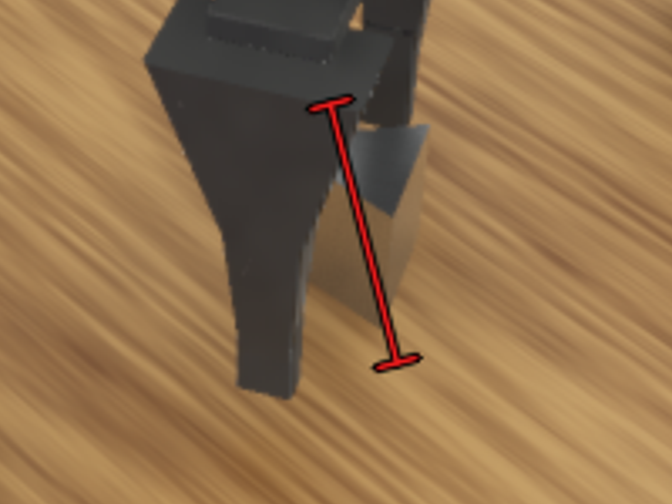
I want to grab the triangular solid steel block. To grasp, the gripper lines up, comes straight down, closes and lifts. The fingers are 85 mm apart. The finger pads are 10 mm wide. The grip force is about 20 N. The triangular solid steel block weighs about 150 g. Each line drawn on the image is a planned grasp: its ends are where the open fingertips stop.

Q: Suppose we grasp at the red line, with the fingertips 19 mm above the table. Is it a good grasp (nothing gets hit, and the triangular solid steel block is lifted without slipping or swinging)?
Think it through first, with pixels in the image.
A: Open fingertips: (330, 104) and (397, 362)
Way in: clear.
The fingers overlap it by 16 mm from their tips.
Width at the pads: 29 mm
Once gripped, the pads press on it head-on.
Weight: about 150 g
Center of mass: (358, 217), 5 mm horizontally from the middle of where it's gripped
The pads can hold that.
Answer: Yes
